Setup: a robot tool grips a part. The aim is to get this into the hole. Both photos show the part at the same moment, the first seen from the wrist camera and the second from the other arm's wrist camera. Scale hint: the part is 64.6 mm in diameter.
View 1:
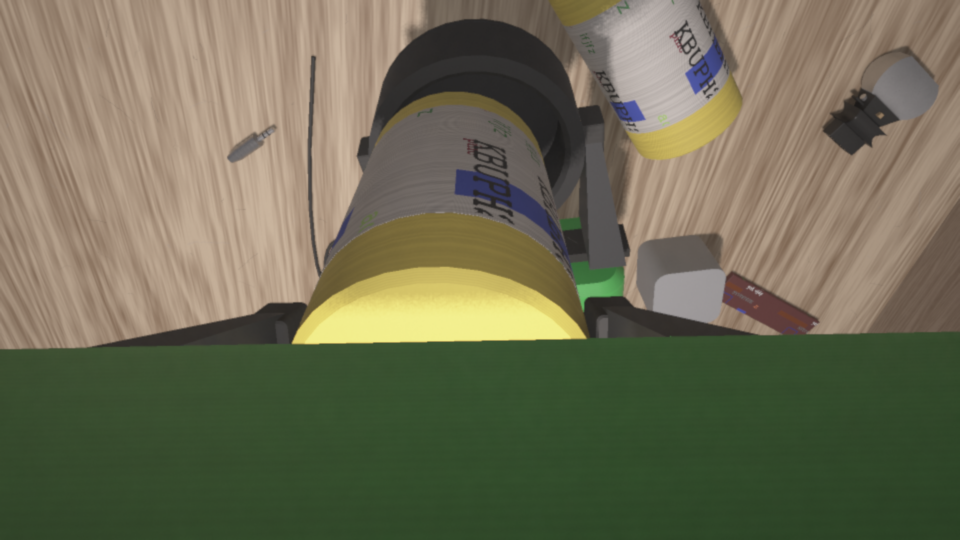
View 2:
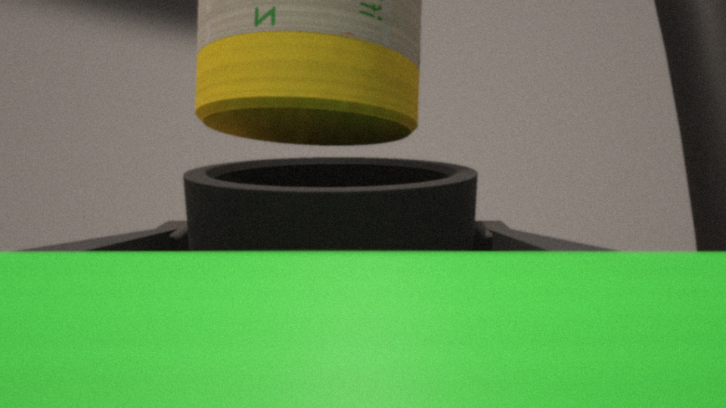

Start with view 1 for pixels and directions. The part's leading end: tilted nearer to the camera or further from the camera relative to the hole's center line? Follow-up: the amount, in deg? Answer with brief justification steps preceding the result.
If it were straight, the part would be seen about 36° from end-on
It's seen about 24° from end-on
Its rear end leans 36 - 24 = 12° nearer to the camera, so its leading end points further from the camera
Answer: 12° further
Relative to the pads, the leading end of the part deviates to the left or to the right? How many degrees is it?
0°
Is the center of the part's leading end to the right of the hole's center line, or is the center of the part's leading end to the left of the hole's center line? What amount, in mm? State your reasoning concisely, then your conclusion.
Leading end at x=457, y=176, hole at x=477, y=161
Gap along the axis ≈ 11.1 mm
Pushed straight in, it lands at x=458, y=160
Its miss has a component of 18.8 px to the left
Scale that way ≈ 2.56 px/mm
Offset = 18.8 / 2.56 = 7.3 mm
Answer: 7.3 mm left
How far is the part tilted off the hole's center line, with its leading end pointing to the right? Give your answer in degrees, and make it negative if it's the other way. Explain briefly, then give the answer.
Leading end at x=457, y=176
50 mm back along its center line: x=453, y=246
If it were straight, that would be at x=454, y=272
The difference has a component of 1.0 px to the left
At about 3.28 px/mm, that's 1.0 / 3.28 = 0.3 mm
Its rear end leans asin(0.3 / 50) = 0° that way
Answer: 0
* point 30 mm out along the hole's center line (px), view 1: x=477, y=209
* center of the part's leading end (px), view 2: x=310, y=131
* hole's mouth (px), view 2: x=334, y=168
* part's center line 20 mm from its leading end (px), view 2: x=312, y=65
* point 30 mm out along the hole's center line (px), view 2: x=332, y=65
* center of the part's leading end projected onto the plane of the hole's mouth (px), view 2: x=311, y=167
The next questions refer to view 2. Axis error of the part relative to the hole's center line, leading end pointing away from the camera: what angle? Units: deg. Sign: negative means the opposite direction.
-11
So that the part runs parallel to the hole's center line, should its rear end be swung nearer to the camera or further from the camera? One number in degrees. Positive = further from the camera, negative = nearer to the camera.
-11
